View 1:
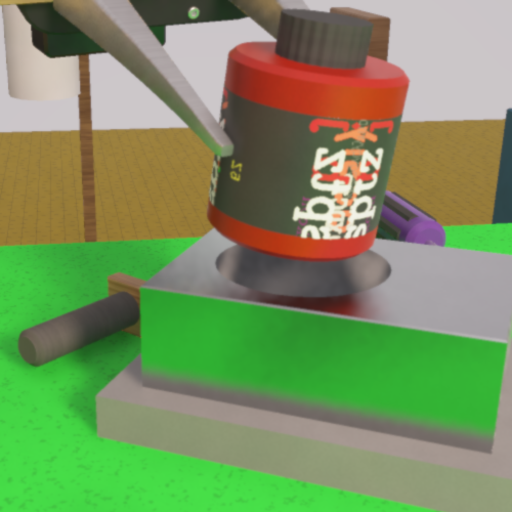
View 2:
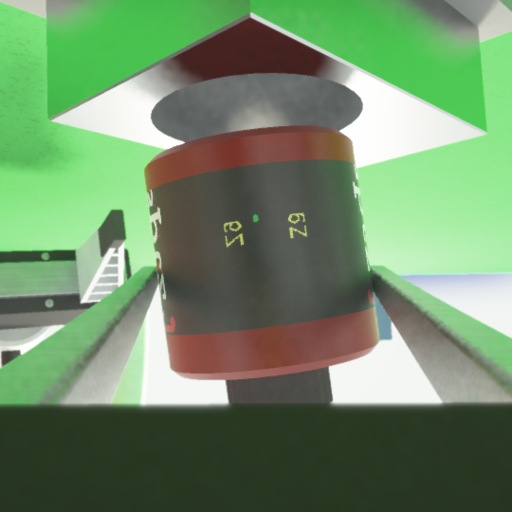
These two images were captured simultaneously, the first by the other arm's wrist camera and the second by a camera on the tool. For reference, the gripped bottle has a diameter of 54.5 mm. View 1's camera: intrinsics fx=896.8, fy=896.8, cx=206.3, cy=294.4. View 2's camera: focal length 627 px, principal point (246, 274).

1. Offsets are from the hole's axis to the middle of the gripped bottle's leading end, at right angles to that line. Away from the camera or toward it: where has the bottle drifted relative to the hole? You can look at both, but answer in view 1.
Away from it
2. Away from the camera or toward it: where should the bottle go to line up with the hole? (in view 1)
Toward it
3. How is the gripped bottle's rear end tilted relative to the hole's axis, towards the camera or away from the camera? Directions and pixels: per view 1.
Towards
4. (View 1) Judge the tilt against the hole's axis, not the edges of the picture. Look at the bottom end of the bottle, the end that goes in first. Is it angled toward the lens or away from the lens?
away
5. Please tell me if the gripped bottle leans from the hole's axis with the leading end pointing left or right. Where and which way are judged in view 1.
Left
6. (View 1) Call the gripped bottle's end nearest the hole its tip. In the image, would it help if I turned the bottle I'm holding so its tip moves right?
Yes
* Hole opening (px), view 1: (302, 264)
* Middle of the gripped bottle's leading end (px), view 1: (289, 230)
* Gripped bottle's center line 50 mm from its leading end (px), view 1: (317, 74)
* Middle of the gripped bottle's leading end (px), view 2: (247, 152)
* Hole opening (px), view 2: (256, 117)
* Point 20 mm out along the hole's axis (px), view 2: (260, 190)
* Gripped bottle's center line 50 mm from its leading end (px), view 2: (272, 341)
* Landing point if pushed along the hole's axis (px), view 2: (245, 112)
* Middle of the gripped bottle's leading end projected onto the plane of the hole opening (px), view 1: (288, 261)
